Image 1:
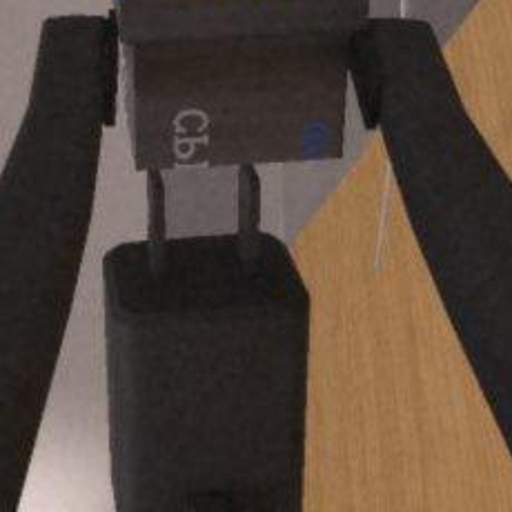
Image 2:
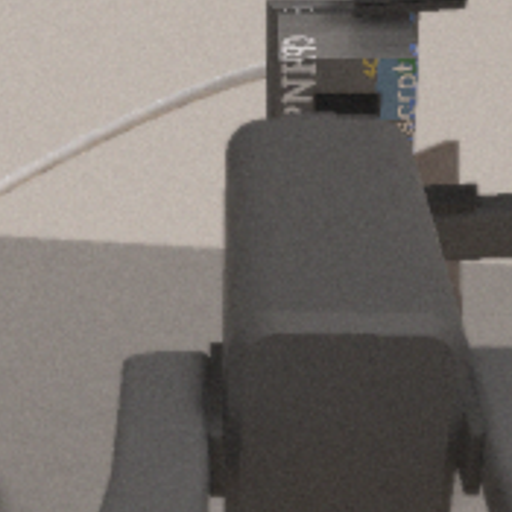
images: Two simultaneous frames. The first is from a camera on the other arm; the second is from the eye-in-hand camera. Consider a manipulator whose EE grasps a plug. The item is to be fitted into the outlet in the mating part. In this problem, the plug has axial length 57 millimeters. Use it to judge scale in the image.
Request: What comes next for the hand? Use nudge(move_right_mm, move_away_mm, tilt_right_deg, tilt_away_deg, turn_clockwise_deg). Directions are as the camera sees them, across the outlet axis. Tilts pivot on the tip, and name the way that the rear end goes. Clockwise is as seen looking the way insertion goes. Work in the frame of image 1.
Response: nudge(3.1, -4.6, 0, 2, -2)

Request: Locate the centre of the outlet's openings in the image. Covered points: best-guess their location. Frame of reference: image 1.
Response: [226, 129]

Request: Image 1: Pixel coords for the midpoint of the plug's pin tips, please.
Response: [202, 169]

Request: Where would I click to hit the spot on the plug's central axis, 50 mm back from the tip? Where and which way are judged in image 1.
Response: [203, 465]

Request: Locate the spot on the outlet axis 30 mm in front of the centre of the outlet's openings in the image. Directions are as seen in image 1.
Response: [223, 321]

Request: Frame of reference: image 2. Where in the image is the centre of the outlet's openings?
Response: [344, 153]

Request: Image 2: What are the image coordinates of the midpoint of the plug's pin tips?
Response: [305, 167]

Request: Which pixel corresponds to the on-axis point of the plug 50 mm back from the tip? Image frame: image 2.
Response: [336, 411]

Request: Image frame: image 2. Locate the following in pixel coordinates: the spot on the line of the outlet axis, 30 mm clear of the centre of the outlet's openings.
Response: [354, 271]

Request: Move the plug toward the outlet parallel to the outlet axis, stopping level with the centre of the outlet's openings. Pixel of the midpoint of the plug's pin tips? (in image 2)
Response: [304, 136]

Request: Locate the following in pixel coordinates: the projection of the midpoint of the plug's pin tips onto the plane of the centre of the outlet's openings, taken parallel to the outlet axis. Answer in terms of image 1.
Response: [203, 110]

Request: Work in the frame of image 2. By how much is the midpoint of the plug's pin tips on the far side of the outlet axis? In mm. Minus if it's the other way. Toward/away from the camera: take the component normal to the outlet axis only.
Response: -2.6

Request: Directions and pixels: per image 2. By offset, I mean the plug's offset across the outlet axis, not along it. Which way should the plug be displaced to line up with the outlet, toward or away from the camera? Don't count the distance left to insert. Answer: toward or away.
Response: away
